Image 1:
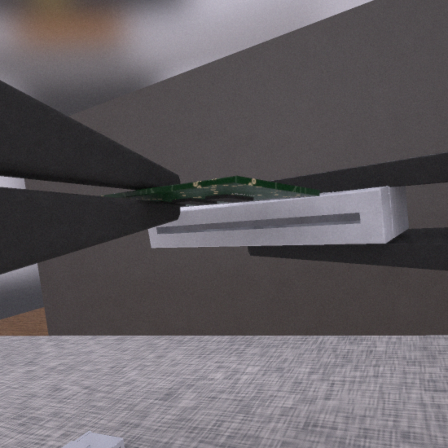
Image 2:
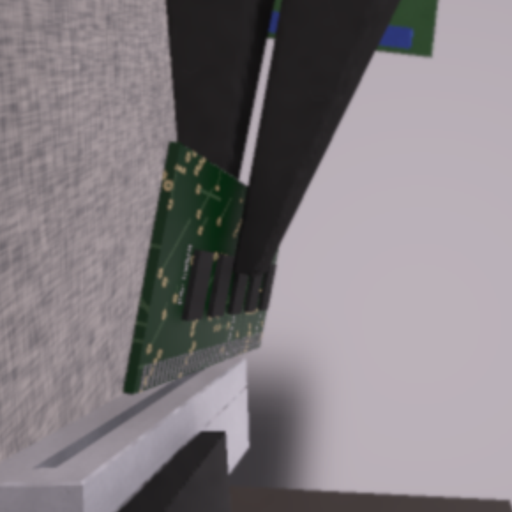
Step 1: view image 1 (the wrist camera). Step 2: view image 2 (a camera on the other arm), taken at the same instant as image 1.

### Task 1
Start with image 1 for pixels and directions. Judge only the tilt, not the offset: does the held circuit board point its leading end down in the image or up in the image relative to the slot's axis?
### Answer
Down

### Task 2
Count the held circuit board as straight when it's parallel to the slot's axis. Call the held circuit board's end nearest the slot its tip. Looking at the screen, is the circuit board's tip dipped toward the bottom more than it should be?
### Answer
Yes

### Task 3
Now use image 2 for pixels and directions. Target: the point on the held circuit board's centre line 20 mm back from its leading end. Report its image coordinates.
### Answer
[230, 262]

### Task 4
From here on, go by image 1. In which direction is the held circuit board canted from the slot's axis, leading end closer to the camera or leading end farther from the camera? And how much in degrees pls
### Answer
2.0° closer

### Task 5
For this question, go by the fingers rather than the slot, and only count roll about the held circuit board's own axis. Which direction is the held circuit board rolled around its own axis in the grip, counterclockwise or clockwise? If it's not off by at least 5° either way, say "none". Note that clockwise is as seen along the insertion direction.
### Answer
none

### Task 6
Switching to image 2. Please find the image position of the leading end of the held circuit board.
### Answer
[211, 363]

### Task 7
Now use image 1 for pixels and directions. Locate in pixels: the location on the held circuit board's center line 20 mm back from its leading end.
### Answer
[165, 198]

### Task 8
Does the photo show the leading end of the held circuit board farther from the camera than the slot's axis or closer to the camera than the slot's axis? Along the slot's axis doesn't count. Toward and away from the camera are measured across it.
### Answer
Farther

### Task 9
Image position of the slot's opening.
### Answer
[237, 225]

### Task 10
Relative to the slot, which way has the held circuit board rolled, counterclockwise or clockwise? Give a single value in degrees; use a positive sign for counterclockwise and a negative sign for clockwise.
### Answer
-1.6

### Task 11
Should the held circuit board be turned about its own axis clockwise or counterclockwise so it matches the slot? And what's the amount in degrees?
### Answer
1.6° counterclockwise

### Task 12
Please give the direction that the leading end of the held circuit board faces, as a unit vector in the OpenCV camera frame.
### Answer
[0.73, 0.00, 0.68]

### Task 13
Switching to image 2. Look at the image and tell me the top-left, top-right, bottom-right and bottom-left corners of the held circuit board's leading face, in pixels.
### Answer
[127, 391], [251, 347], [258, 348], [138, 393]

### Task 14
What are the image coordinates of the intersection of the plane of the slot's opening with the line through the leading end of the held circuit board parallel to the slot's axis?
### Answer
[212, 391]

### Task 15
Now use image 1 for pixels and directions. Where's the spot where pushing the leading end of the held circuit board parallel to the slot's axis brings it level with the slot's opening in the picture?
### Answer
[219, 200]

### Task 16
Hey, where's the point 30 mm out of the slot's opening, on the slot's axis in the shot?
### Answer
[177, 243]

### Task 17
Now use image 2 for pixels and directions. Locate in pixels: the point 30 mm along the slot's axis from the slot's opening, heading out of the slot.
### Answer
[145, 236]

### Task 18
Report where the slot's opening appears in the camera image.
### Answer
[152, 398]

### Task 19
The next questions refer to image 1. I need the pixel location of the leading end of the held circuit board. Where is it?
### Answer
[210, 202]

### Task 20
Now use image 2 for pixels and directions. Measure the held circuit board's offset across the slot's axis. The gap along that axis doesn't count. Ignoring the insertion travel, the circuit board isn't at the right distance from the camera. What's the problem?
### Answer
It's too far from the camera.

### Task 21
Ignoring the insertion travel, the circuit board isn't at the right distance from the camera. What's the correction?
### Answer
Bring it closer to the camera.
